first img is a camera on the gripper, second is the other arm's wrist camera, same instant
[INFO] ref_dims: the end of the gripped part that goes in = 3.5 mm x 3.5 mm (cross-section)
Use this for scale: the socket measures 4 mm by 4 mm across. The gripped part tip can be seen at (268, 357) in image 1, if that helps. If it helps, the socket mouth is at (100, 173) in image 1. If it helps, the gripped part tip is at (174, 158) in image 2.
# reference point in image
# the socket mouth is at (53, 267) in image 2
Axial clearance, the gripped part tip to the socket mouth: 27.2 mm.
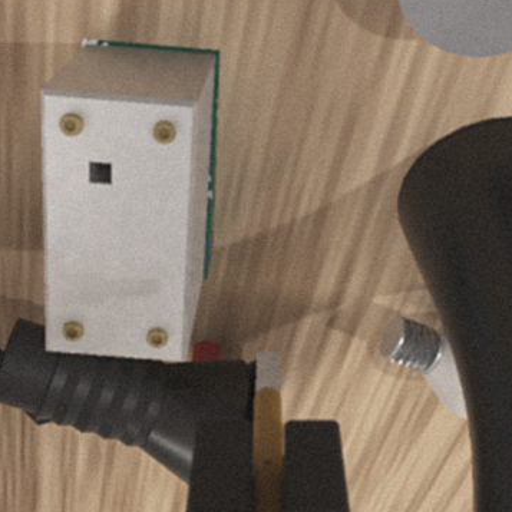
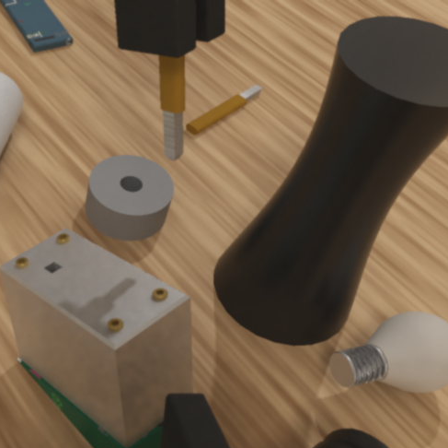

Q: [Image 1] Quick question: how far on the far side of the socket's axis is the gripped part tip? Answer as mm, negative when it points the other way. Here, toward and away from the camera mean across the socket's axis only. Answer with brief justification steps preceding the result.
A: Image 1: tip at (268, 357), socket at (100, 173)
Image 2: tip at (174, 158), socket at (53, 267)
Let g be the gap along the axis, d the offset away from image 1's camera, and s the offset to the right in image 1
s ≈ 34.7 mm
In image 1 it looks 12.2 mm out along the axis: 0.37 g + 0.89 d - 0.26 s = 12.2
In image 2 it looks 22.6 mm out along the axis: 0.8 g - 0.55 d + 0.22 s = 22.6
Solving: g = 27.3 mm, d = 12.5 mm
=> 12.5
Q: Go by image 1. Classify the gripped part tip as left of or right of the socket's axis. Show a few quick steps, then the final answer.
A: Tip at (268, 357), socket at (100, 173)
Gap along the axis ≈ 27.2 mm
Pushed straight in, it lands at (271, 283)
Its miss has a component of 193.0 px right
Scale that way ≈ 5.56 px/mm
Offset = 193.0 / 5.56 = 34.7 mm
=> right
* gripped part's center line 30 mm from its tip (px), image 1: (267, 476)
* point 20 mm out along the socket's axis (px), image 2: (42, 210)
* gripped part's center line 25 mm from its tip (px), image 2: (171, 66)
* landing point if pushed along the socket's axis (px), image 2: (177, 242)
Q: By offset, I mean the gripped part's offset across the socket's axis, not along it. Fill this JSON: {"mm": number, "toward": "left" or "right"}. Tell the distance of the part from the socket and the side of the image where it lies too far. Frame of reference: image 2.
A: {"mm": 36.4, "toward": "right"}
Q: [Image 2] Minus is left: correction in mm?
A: -36.4 mm
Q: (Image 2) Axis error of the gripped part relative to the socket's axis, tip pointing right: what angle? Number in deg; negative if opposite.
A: -1
